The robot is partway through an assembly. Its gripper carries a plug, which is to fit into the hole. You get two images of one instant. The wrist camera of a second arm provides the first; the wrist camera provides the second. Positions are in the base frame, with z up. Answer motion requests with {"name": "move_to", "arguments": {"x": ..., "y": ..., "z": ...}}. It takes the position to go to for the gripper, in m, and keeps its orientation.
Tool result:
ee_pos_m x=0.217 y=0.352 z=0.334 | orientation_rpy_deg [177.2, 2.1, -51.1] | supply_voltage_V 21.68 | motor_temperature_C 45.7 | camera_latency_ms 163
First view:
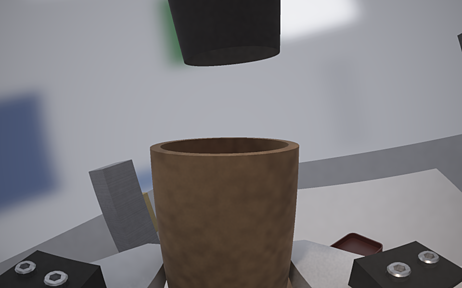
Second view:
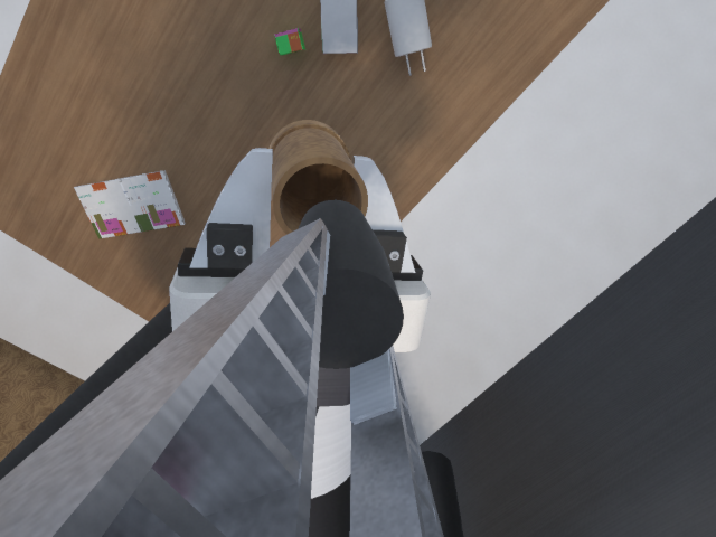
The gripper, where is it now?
x=0.217 y=0.352 z=0.334
